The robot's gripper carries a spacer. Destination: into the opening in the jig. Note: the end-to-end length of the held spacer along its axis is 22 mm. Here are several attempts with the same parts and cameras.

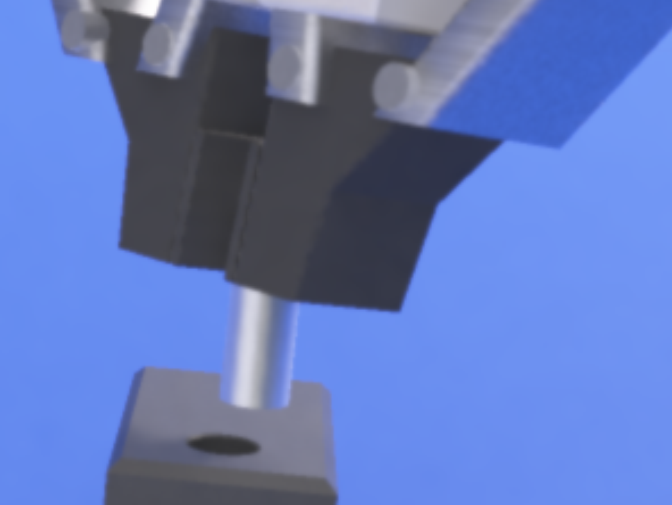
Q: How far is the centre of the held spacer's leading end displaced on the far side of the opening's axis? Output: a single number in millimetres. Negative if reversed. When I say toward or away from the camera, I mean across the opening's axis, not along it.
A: 3.2

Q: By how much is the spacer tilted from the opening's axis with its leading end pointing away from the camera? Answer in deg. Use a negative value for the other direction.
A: -1

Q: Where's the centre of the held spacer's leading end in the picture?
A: (253, 399)

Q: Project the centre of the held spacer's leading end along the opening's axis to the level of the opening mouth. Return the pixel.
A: (250, 439)

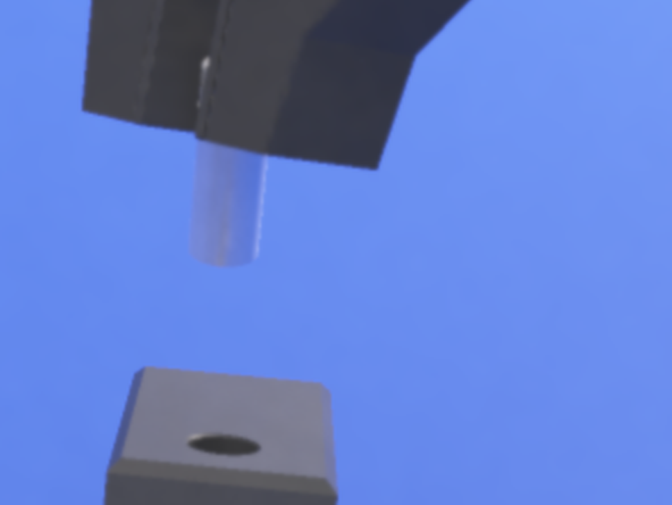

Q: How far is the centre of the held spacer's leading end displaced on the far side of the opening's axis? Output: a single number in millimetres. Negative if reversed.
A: 2.9

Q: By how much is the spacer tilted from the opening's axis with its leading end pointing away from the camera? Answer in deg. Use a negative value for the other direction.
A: 16

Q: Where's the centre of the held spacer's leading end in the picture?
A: (222, 251)

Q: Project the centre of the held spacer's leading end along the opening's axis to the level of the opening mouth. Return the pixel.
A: (205, 435)

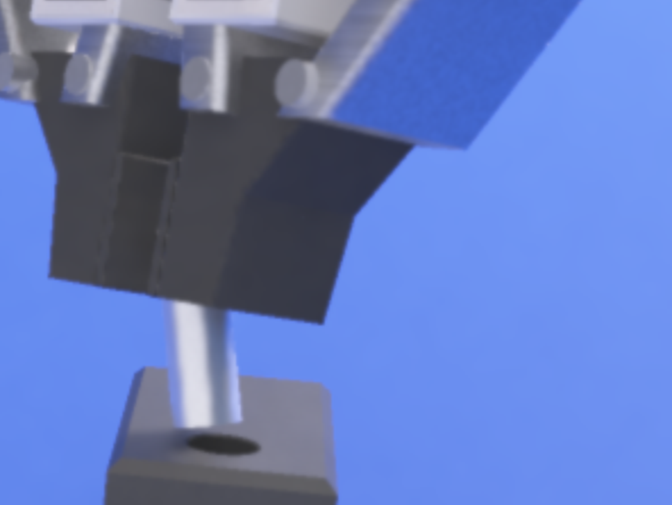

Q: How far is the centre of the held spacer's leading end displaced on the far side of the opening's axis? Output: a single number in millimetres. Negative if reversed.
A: 1.9

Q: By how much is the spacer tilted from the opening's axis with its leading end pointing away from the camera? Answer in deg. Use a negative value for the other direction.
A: -11

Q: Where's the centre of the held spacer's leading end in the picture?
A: (207, 423)

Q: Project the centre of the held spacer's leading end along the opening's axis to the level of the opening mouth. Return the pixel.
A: (205, 437)

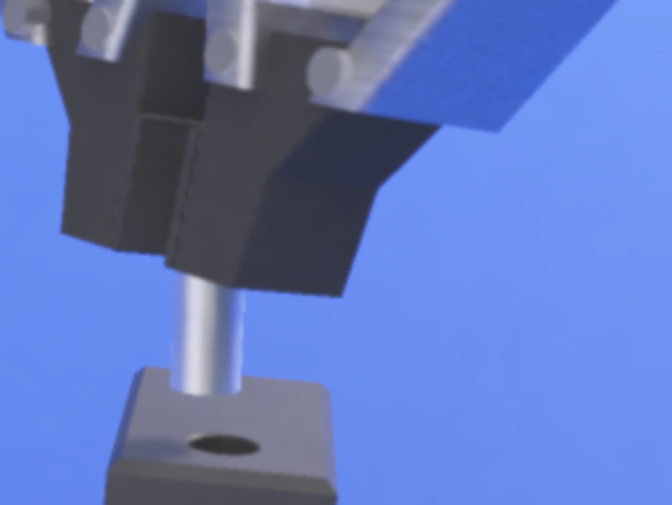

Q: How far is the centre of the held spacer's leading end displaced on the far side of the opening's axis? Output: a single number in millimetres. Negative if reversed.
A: 0.6

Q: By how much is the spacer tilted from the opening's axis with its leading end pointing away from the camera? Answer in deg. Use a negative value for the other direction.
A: -2

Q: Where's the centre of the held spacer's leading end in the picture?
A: (205, 387)

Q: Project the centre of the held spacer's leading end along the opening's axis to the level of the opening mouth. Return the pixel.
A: (200, 440)

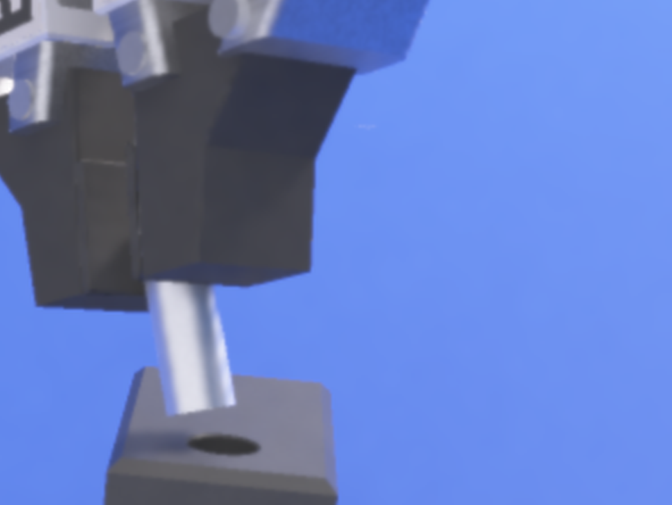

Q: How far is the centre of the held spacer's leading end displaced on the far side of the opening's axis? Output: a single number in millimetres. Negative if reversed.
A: 1.6

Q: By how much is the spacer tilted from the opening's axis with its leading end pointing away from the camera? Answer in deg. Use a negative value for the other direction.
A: -16

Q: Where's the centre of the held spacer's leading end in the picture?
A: (201, 410)

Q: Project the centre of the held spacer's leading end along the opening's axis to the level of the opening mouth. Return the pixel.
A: (198, 438)

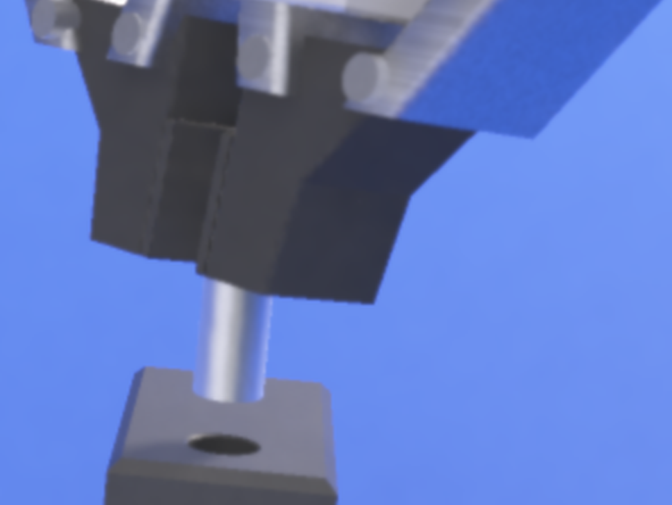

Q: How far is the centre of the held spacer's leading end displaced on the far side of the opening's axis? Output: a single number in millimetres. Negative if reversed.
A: 0.0

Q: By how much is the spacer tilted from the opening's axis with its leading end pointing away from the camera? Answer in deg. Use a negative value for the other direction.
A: 0

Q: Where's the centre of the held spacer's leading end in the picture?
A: (227, 392)

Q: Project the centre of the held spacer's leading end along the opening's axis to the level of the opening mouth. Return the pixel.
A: (222, 444)

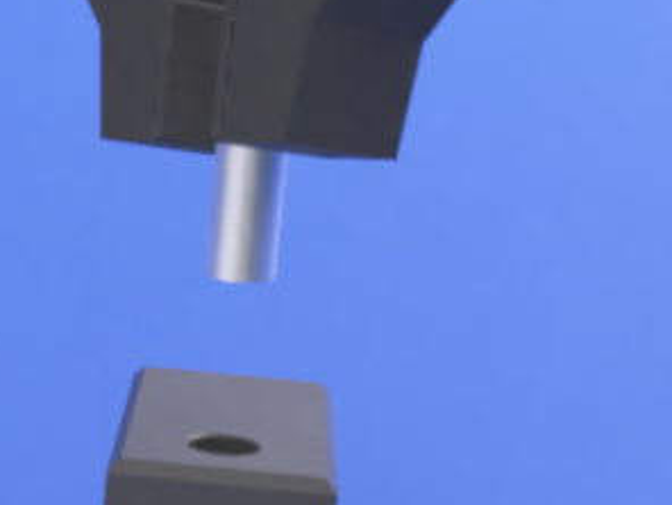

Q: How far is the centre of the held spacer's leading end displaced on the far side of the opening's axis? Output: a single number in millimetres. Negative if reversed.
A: 0.1

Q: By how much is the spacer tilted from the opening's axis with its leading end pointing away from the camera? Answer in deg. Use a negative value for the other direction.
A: 0

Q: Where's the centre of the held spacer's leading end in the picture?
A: (239, 275)

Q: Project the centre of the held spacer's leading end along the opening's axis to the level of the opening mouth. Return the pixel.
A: (223, 444)

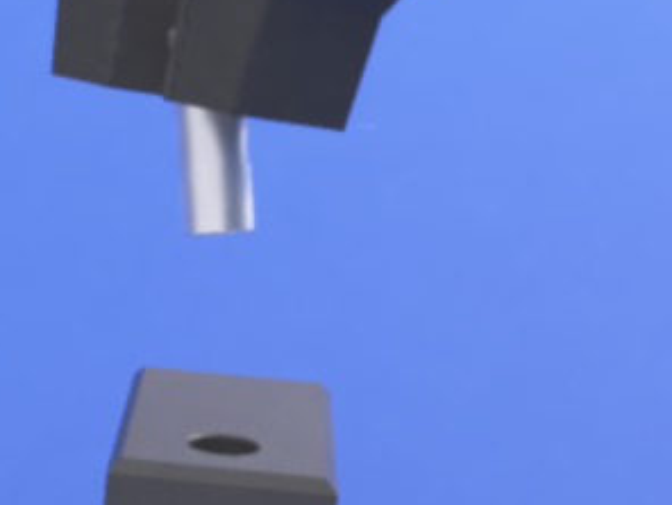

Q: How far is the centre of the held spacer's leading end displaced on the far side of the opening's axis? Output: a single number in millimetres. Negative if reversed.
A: -2.9

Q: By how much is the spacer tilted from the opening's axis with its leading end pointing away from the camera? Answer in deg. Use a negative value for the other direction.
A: -12

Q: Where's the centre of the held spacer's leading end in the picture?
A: (218, 233)

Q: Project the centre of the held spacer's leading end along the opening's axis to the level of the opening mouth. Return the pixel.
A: (198, 449)
